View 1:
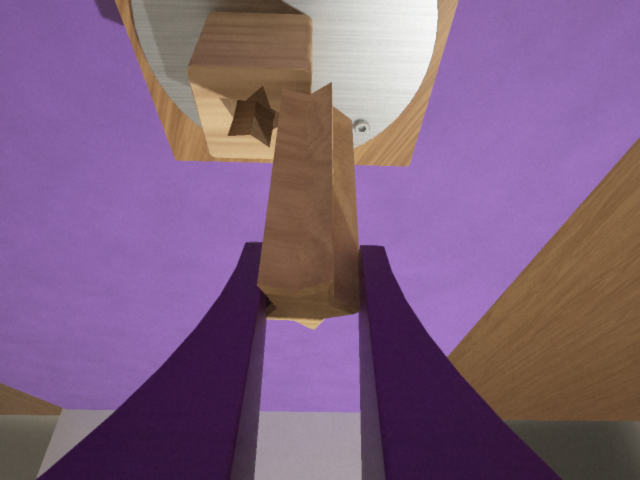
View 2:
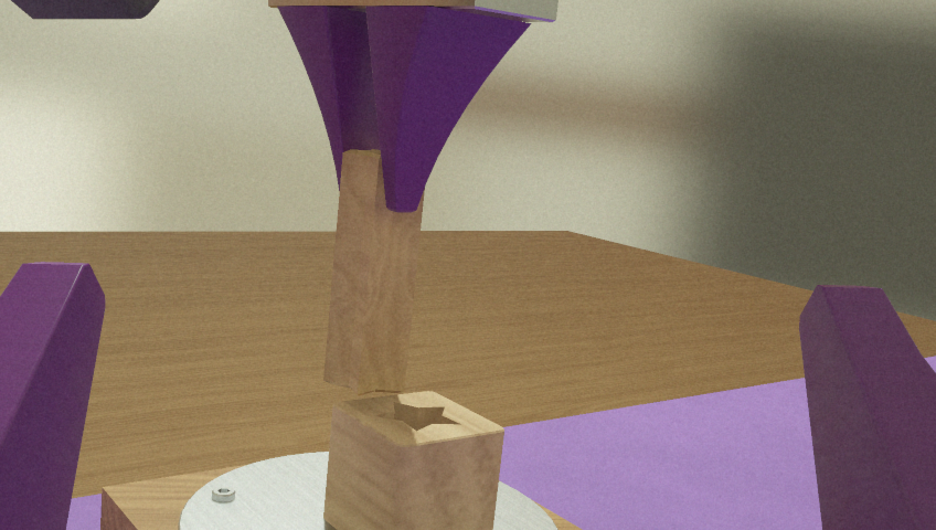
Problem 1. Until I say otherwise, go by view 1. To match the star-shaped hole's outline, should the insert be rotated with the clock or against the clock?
against

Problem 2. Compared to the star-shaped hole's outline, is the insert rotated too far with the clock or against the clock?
with

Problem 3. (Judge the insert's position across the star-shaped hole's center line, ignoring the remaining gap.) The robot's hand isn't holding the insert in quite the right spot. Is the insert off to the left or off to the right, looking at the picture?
It's off to the right.

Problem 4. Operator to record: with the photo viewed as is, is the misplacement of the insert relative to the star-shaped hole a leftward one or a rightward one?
Rightward

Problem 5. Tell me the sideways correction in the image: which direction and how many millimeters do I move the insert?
Left, 15.7 mm

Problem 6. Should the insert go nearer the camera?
No

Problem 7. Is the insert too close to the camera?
Yes.

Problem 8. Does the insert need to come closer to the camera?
No.
